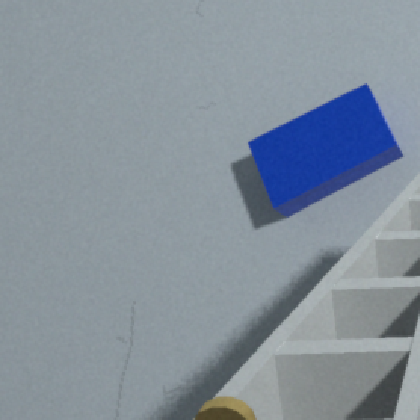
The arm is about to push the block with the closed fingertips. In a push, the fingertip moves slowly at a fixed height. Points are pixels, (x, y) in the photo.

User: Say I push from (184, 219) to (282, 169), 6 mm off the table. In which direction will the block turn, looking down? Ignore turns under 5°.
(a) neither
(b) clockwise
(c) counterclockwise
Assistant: a
